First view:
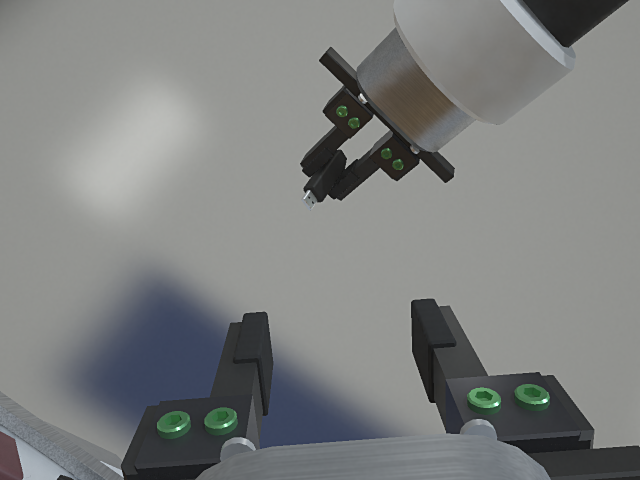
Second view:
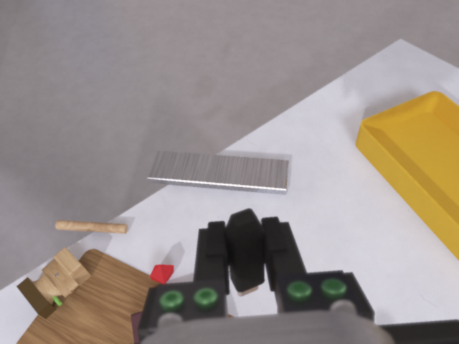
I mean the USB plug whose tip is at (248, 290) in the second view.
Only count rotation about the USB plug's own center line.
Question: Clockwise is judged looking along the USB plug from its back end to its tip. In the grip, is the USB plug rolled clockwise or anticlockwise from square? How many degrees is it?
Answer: 20 degrees anticlockwise
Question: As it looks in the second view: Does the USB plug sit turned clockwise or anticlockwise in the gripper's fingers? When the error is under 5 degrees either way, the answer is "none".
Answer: anticlockwise
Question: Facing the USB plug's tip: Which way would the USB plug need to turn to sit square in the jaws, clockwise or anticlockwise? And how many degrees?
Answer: 20 degrees anticlockwise
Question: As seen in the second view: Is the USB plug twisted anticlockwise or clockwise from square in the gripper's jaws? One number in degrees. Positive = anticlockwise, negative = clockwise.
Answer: +20
